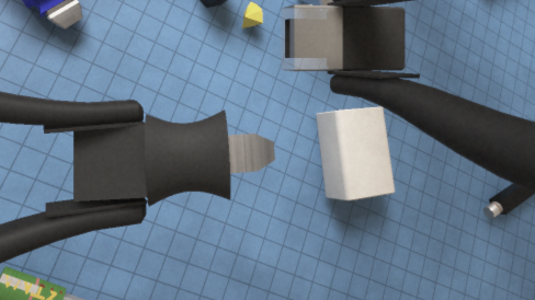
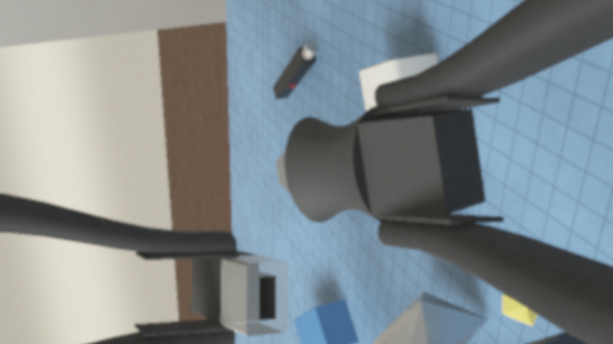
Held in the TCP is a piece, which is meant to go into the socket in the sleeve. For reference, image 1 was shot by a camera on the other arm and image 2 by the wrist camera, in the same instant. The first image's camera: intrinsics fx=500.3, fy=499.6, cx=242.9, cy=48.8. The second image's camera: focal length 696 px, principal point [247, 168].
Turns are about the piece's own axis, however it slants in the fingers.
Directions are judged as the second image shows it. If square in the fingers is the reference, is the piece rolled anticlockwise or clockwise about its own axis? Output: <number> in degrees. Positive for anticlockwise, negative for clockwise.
9.4

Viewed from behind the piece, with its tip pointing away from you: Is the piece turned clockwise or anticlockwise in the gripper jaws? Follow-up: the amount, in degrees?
9.4° anticlockwise
